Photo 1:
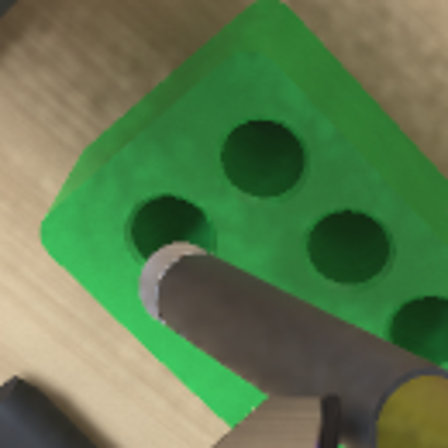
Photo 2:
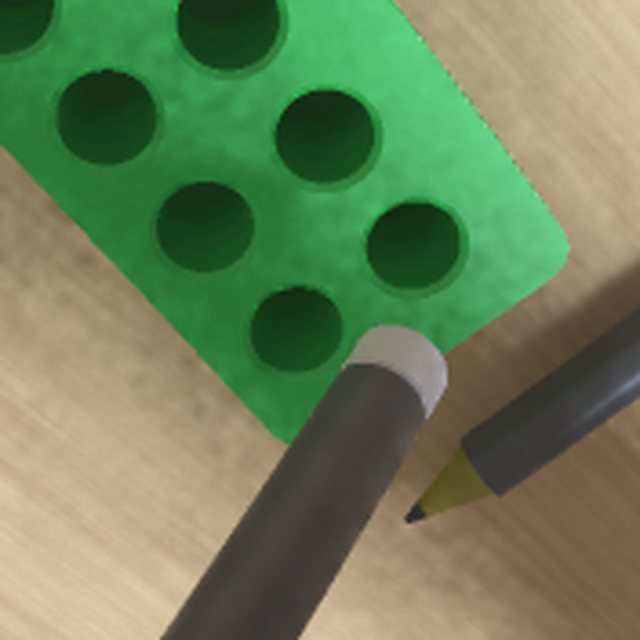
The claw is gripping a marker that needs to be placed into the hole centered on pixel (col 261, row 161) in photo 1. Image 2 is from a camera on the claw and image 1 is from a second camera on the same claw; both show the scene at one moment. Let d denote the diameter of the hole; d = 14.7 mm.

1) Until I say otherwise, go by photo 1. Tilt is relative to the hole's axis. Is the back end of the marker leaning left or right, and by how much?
Right, 23°

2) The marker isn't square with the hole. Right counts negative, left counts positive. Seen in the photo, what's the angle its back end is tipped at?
-23°

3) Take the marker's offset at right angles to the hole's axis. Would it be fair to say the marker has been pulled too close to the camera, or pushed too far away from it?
pushed

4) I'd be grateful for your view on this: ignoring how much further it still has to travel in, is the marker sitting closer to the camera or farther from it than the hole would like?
farther

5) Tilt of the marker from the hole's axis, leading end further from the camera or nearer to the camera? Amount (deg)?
24 degrees further

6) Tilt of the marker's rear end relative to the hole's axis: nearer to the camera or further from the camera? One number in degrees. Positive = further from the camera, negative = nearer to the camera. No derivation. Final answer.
-24
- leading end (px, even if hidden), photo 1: (176, 283)
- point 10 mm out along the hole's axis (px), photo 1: (255, 184)
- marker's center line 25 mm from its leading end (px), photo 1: (235, 317)
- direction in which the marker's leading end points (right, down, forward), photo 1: [-0.49, -0.10, 0.87]
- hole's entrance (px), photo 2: (297, 334)
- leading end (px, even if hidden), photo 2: (404, 360)
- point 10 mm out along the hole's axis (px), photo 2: (304, 364)
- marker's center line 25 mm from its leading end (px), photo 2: (331, 478)
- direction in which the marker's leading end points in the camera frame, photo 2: [0.49, -0.65, 0.59]
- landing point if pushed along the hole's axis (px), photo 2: (374, 278)
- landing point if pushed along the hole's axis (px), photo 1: (201, 211)
